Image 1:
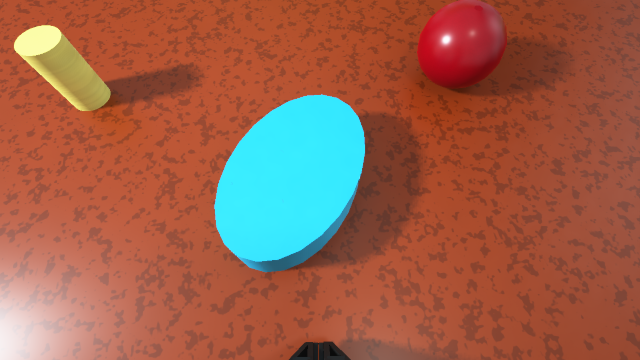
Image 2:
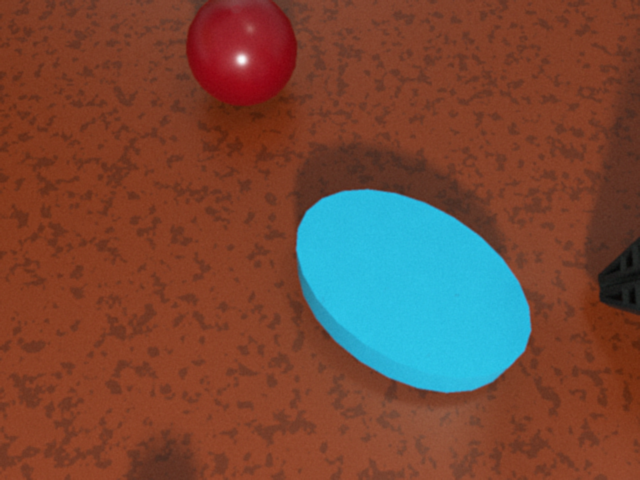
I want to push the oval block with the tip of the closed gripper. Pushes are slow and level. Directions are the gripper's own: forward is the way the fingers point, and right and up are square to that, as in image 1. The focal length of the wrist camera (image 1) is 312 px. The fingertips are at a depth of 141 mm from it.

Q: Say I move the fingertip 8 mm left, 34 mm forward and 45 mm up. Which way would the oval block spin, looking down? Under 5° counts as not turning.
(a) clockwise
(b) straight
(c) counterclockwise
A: b

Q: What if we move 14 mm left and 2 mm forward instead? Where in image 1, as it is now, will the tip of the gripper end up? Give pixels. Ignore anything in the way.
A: (287, 347)
